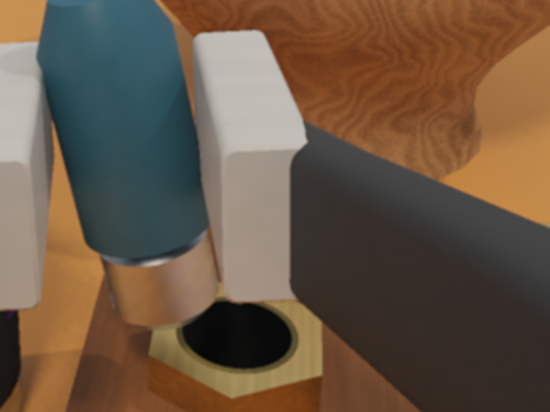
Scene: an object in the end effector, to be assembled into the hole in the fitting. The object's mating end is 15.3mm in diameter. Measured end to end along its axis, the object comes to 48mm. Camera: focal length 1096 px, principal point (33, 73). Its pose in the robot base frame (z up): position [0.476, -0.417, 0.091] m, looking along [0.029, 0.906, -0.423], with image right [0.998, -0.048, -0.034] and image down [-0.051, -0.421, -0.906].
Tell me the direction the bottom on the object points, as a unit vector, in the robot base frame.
[0.20, -0.10, -0.97]
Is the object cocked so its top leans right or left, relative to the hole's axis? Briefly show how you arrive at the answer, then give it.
Bottom at (168, 308)
30 mm back along its center line: (122, 118)
If it were straight, that would be at (172, 120)
The difference has a component of 50.6 px left
At about 7.61 px/mm, that's 50.6 / 7.61 = 6.6 mm
Its top leans asin(6.6 / 30) = 13° that way, so its bottom points right
Final answer: left
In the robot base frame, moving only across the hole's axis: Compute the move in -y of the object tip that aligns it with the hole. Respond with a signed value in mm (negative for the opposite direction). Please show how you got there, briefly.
Move right ≈ 9.8 mm, along [0.98, -0.21, 0.00]
Move away from the camera ≈ 3.1 mm, along [0.21, 0.98, 0.00]
y: 9.8 × -0.21 + 3.1 × 0.98 = 1.0 mm
Final answer: -1.0
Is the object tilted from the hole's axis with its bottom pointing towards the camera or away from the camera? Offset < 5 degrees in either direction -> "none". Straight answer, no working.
none
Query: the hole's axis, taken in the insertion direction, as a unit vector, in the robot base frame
[0.00, 0.00, -1.00]
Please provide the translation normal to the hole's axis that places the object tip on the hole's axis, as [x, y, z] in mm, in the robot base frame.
[10.3, 1.0, 0.0]
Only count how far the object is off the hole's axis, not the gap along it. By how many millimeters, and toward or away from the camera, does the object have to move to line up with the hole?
3.1 mm away from the camera.
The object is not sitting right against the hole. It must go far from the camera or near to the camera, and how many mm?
Far from the camera, by 3.1 mm.
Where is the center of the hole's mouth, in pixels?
(236, 333)
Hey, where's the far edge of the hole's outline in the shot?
(236, 300)
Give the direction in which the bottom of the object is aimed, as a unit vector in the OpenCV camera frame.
[0.24, 0.91, 0.33]
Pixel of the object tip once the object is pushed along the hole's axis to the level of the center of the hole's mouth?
(167, 341)
